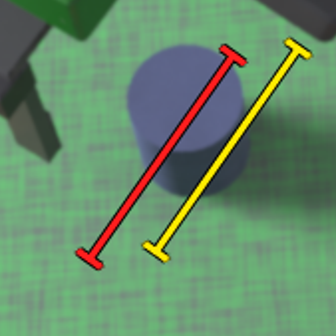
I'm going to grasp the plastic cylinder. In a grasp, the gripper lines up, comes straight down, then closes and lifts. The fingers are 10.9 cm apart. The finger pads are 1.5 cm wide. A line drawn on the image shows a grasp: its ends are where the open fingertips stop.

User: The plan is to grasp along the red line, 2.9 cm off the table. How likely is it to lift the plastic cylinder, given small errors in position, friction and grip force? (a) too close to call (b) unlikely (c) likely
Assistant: c
